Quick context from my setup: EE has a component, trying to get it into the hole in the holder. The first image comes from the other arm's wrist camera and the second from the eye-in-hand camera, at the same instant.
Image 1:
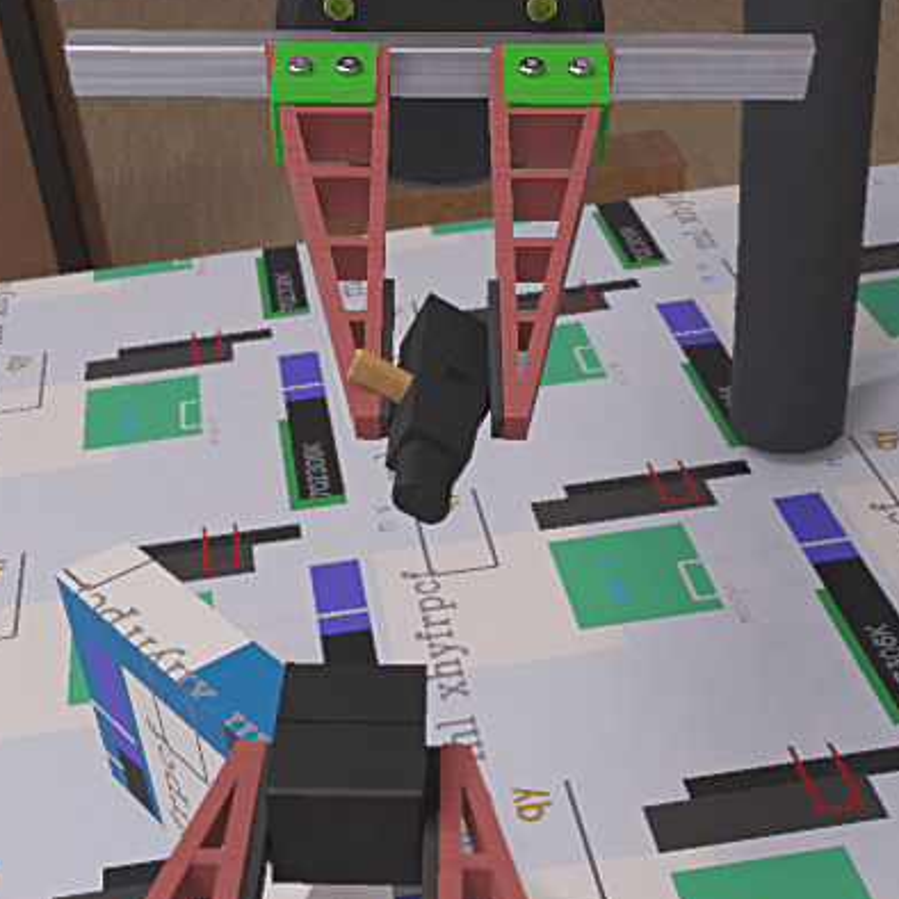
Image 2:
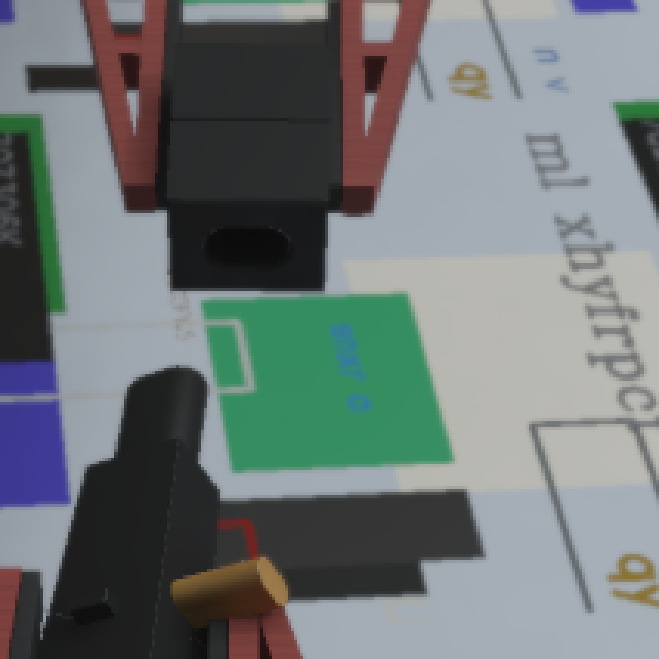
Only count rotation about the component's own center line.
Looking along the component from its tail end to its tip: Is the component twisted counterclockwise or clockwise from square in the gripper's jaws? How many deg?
counterclockwise, 28 deg
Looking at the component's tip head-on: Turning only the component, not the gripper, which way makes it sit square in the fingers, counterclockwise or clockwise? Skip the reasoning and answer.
counterclockwise
